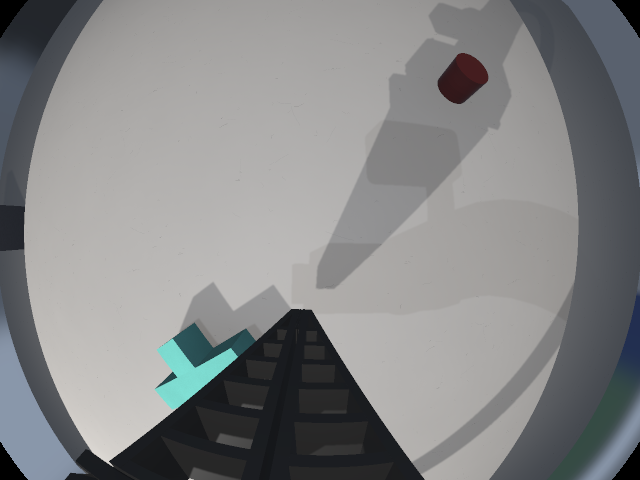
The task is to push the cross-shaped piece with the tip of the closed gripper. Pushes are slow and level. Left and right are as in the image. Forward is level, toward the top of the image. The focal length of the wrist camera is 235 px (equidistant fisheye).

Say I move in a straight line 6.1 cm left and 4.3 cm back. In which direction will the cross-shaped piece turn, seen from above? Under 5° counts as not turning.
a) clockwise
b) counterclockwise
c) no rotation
c
